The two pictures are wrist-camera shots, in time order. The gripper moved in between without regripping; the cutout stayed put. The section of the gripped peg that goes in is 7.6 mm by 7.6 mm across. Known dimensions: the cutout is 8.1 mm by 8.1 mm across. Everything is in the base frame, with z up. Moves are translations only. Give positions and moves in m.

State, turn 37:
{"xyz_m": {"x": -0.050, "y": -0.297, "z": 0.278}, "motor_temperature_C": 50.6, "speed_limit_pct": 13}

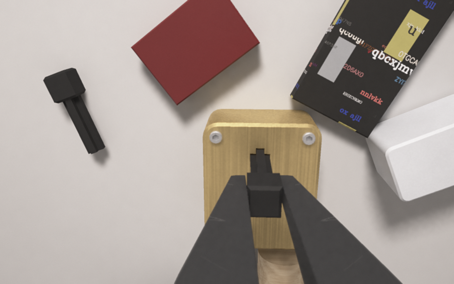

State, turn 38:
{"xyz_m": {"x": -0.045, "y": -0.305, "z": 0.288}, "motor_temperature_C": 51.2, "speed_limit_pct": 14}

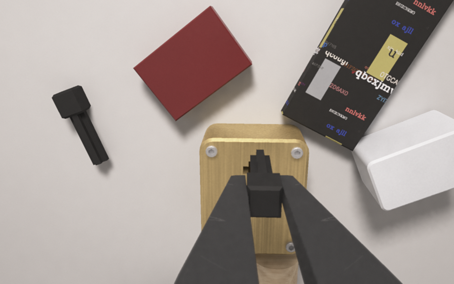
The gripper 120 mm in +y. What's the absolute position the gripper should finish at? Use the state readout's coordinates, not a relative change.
{"x": -0.045, "y": -0.185, "z": 0.288}
